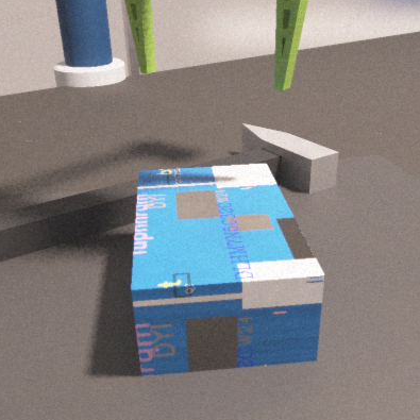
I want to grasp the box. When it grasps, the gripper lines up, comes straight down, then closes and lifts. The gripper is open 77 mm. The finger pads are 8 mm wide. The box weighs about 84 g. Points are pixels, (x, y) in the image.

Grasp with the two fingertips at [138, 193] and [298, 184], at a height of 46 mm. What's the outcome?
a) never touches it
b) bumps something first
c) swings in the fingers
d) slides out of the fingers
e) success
a
